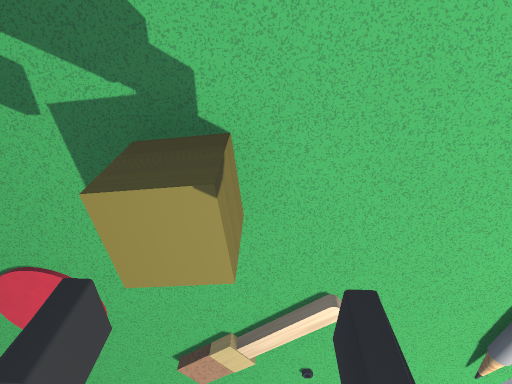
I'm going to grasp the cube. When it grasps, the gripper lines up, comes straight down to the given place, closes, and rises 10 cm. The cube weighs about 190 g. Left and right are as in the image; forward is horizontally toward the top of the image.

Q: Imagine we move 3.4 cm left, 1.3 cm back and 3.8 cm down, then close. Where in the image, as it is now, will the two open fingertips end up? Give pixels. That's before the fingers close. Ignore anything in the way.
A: [78, 251] and [240, 257]

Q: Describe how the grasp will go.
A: The fingers miss it, and close on air.

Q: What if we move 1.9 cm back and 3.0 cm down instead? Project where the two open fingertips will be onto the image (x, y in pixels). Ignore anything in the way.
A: [148, 274] and [317, 281]

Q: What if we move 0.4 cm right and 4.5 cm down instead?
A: [160, 220] and [326, 225]

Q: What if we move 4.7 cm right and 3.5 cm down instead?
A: [256, 237] and [438, 243]
